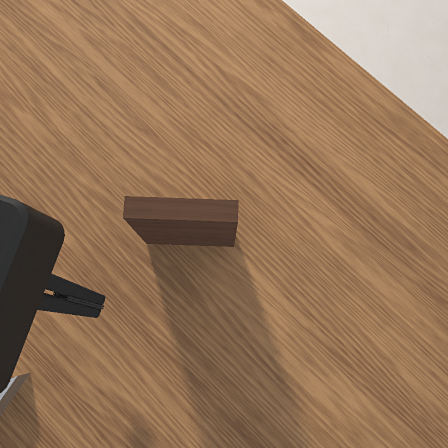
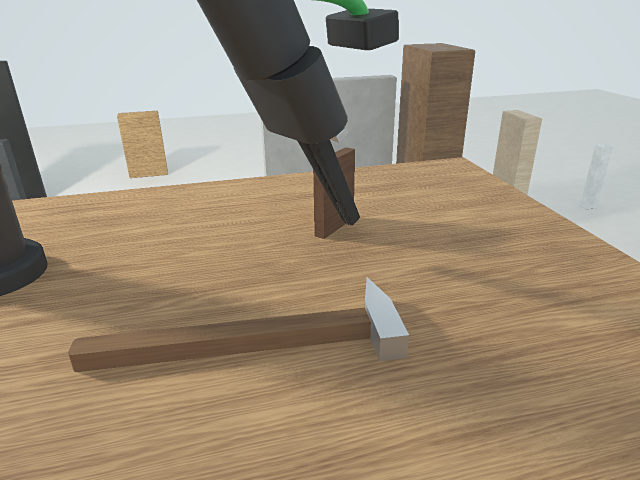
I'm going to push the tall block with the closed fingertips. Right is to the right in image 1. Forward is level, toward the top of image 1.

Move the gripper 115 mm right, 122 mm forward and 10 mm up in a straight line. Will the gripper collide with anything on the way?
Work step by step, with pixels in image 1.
Path of the gripper's tip: (96, 305) to (277, 117)
Height above the table: 43 mm to 53 mm
After 48 mm, a finger hits the tall block at (125, 219).
Answer: Yes.
